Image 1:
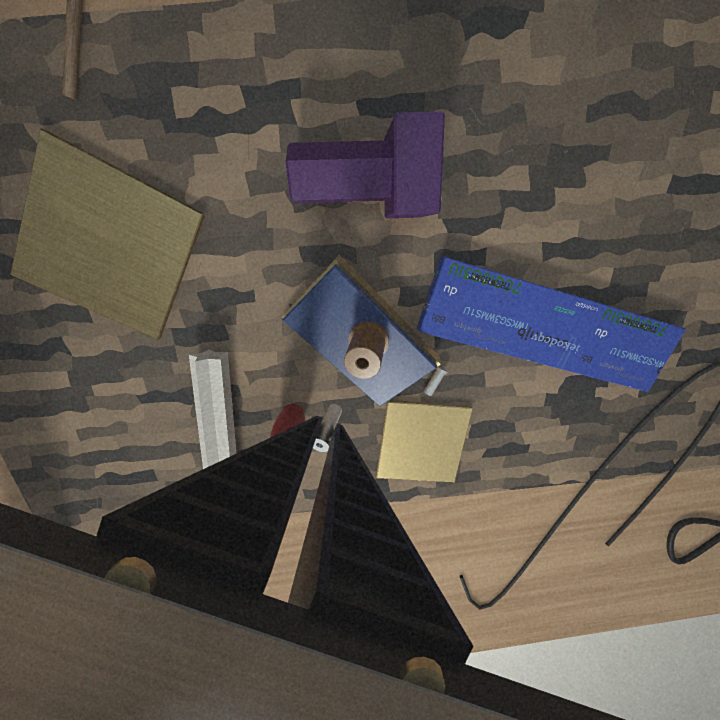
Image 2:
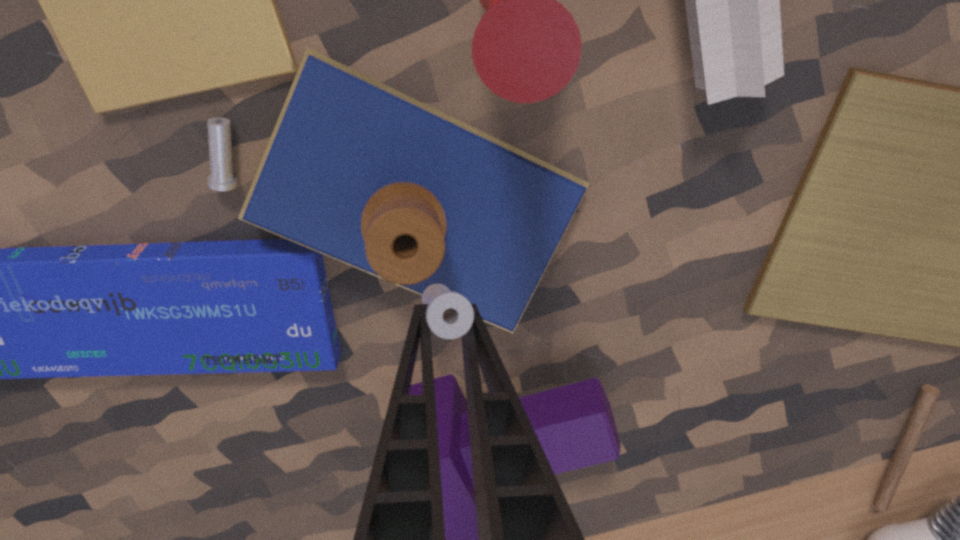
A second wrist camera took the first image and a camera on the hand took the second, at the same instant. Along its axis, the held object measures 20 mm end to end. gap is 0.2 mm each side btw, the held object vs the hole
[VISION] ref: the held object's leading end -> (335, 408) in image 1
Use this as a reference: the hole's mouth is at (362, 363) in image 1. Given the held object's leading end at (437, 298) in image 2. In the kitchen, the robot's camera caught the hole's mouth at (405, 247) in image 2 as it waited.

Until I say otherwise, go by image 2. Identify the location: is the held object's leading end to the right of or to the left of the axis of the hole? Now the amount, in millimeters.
Right, 5.7 mm
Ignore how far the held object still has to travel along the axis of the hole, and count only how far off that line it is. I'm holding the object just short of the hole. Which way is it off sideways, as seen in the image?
Right.
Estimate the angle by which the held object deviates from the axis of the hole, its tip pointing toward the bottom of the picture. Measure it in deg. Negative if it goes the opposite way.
9.7
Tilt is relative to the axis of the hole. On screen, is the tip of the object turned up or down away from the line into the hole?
down
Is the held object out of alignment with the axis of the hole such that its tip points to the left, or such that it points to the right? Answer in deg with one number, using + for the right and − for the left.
-3.8
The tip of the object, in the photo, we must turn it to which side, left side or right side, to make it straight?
right
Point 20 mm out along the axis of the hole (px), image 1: (355, 385)
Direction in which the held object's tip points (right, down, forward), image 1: [0.27, -0.62, 0.73]
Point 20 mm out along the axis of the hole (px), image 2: (406, 270)
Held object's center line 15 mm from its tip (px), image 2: (446, 311)
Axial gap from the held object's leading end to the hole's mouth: 40.8 mm
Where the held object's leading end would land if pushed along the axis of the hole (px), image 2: (427, 247)
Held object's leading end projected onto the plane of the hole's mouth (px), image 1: (352, 359)
